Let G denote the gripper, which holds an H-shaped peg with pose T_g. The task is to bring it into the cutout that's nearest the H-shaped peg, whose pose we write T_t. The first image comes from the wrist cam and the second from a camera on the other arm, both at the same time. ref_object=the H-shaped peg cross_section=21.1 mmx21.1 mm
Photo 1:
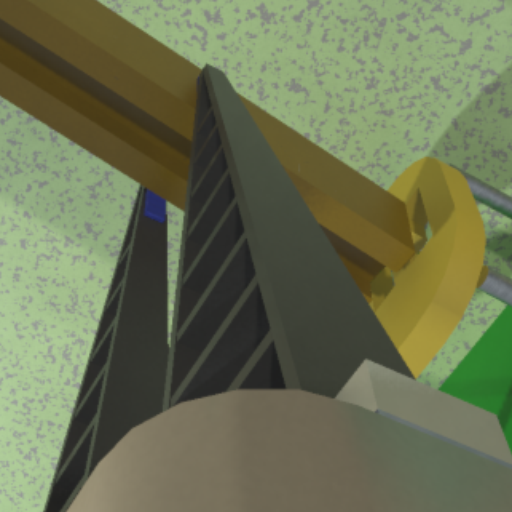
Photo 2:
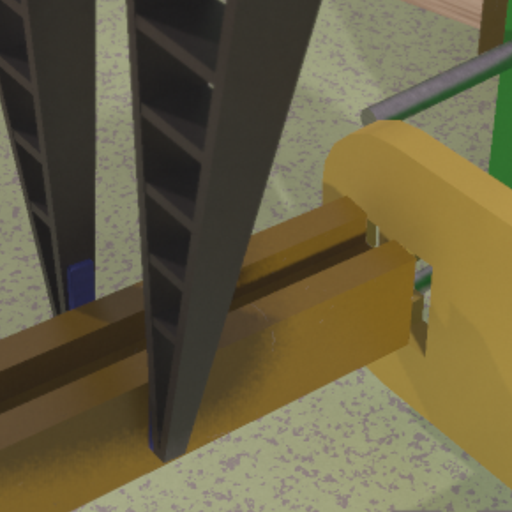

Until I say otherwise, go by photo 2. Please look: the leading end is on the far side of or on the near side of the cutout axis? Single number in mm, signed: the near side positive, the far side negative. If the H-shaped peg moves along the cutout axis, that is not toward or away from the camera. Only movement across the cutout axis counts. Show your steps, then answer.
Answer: Photo 2: leading end at [380, 269], cutout at [388, 283]
Photo 1: leading end at [382, 260], cutout at [397, 247]
Let g be the gap along the axis, d the offset away from photo 2's camera, and s the offset downward in photo 2
s ≈ -2.9 mm
In photo 2 it looks 0.1 mm out along the axis: 0.85 g + 0.52 d = 0.1
In photo 1 it looks 4.0 mm across the axis (down is positive): -0.9 d + 0.44 s = 4.0
Solving: g = 3.7 mm, d = -5.9 mm
Answer: 5.9
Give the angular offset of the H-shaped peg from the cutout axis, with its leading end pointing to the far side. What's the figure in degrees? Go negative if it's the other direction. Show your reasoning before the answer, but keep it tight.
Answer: If it were straight, the H-shaped peg would be seen about 59° from end-on
It's seen about 62° from end-on
Its tail end leans 62 - 59 = 3° to the far side, so its leading end points to the near side
Answer: -3
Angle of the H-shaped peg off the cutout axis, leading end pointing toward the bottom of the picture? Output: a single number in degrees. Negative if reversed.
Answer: 4
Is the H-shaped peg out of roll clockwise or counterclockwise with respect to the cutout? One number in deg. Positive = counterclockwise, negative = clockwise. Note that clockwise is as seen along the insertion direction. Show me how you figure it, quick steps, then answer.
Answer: Across its leading end, its midline runs from [349, 240] to [412, 300]
Matched to the cutout, that would run from [349, 241] to [412, 299]
So it's rolled about 1° clockwise
Answer: -1
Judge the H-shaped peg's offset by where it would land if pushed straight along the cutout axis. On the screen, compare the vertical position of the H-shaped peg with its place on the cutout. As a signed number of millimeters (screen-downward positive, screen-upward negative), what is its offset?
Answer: -2.9 mm
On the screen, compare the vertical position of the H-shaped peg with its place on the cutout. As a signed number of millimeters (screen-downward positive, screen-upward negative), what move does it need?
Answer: +2.9 mm
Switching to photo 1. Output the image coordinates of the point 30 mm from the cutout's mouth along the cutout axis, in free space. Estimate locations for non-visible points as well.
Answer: [284, 188]
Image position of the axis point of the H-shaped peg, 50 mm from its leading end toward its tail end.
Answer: [196, 141]
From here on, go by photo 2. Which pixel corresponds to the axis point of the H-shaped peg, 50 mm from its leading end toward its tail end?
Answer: [142, 378]
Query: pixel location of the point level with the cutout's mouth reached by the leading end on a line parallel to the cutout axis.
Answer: [394, 261]
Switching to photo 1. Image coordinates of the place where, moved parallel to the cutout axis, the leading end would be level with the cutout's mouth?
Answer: [396, 267]
